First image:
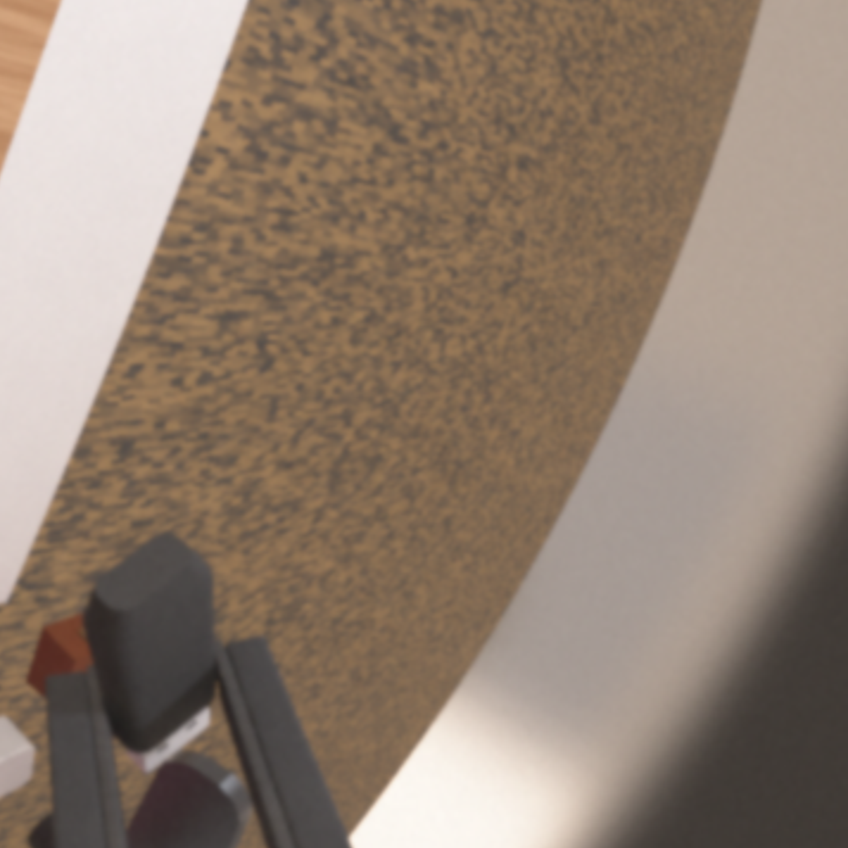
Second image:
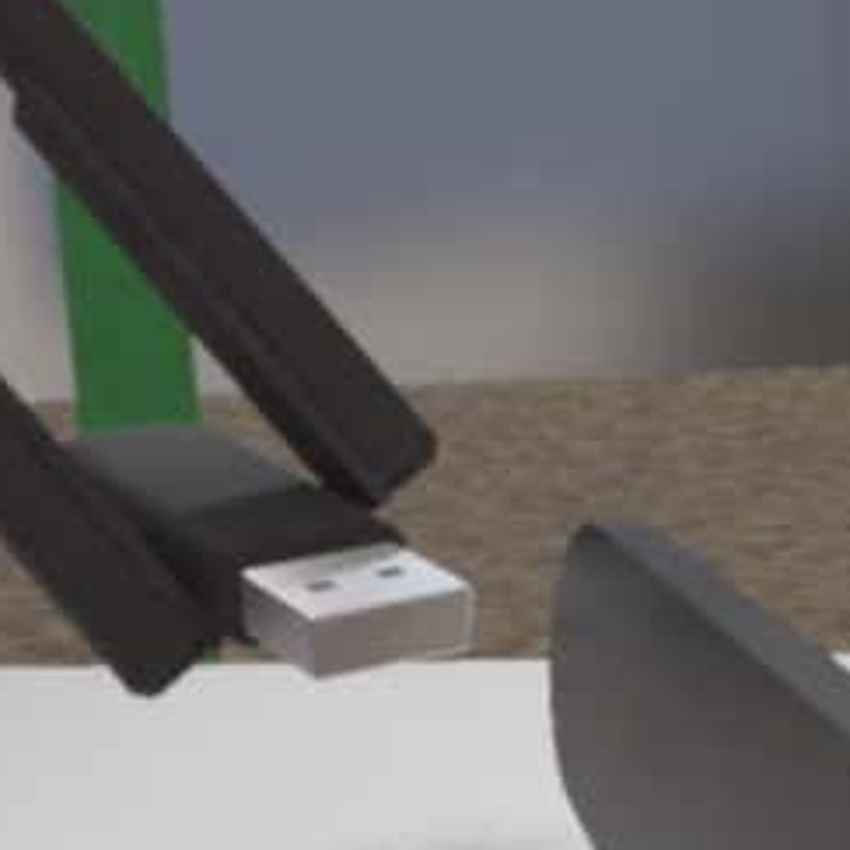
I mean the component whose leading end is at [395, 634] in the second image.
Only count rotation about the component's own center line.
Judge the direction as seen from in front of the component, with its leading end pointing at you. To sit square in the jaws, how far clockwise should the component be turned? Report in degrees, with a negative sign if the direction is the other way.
-31

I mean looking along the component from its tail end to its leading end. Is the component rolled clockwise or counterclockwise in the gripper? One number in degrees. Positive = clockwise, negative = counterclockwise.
-31

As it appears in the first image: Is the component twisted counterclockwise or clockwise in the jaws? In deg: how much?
Counterclockwise, 31°
